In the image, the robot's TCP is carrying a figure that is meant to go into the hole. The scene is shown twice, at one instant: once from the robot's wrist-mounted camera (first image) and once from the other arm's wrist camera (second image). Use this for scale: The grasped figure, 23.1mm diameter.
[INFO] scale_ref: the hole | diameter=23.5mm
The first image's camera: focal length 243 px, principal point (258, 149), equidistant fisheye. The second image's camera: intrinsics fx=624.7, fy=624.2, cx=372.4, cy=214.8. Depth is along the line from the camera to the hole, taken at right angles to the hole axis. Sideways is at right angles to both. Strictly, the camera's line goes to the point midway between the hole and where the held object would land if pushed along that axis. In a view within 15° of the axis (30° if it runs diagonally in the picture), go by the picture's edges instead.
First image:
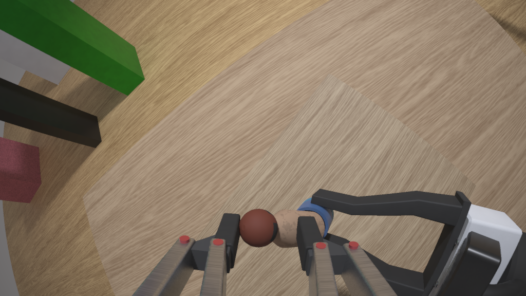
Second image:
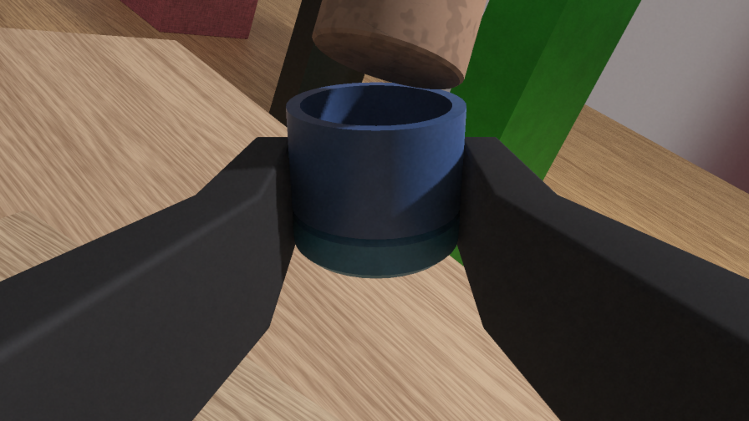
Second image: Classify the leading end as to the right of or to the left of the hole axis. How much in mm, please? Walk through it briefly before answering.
Leading end at (386, 63), hole at (376, 103)
Gap along the axis ≈ 6.6 mm
Pushed straight in, it lands at (386, 107)
Its miss has a component of 10.4 px to the right
Scale that way ≈ 6.53 px/mm
Offset = 10.4 / 6.53 = 1.6 mm
Final answer: right, 1.6 mm
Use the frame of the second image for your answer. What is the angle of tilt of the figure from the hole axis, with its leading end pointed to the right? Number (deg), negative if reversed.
-16
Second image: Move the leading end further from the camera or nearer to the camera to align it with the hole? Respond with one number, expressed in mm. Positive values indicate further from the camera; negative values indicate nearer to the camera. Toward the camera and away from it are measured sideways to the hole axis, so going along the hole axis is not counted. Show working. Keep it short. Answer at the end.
The second image: leading end at (386, 63), hole at (376, 103)
The first image: leading end at (310, 228), hole at (309, 225)
Let g be the gap along the axis, d the offset away from the second image's camera, and s the offset to the right in the second image
s ≈ 1.6 mm
In the second image it looks 5.8 mm out along the axis: 0.97 g + 0.26 d = 5.8
In the first image it looks 1.9 mm across the axis (right is positive): -0.96 d - 0.29 s = 1.9
Solving: g = 6.6 mm, d = -2.5 mm
Final answer: +2.5
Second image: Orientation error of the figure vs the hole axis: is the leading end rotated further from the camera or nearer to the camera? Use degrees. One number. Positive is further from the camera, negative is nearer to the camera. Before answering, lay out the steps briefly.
If it were straight, the figure would be seen about 78° from end-on
It's seen about 104° from end-on
Its rear end leans 104 - 78 = 26° further from the camera, so its leading end points nearer to the camera
Final answer: -26
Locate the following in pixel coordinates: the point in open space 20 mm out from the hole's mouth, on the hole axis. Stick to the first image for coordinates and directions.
(300, 238)
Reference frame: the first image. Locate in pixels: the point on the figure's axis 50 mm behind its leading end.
(255, 228)
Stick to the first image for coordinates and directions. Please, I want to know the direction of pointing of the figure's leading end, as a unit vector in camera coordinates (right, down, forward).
[0.72, 0.24, 0.65]
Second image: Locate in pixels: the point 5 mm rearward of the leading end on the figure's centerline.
(396, 30)
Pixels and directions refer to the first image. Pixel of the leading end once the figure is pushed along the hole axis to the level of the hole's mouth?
(312, 224)
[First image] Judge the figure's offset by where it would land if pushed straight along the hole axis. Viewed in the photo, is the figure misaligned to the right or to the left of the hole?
Right
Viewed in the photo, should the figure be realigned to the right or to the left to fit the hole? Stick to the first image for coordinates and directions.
Left
